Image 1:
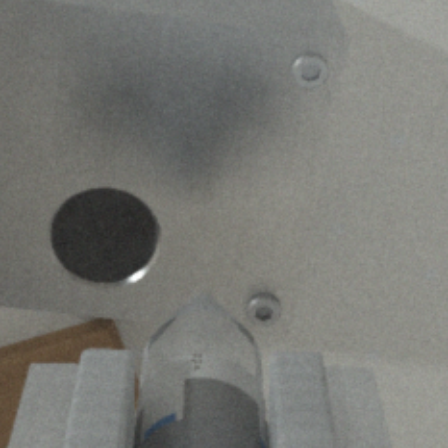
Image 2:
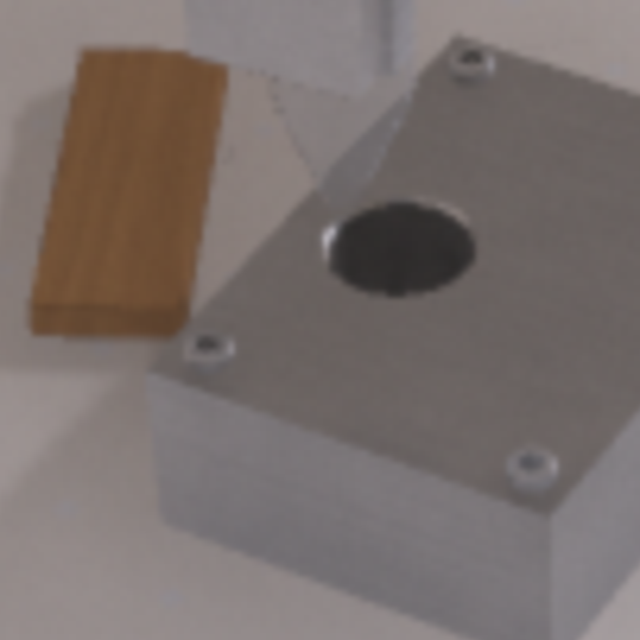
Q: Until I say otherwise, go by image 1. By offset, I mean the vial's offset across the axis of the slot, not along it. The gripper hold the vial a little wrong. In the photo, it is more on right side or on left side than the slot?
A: Right side
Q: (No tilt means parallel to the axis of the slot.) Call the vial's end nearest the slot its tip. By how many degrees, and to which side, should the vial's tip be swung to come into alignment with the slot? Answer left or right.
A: 2 degrees, left
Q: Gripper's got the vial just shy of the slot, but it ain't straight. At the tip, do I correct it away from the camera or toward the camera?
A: Toward
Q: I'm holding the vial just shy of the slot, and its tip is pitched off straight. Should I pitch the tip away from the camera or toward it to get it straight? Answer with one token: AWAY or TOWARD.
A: TOWARD
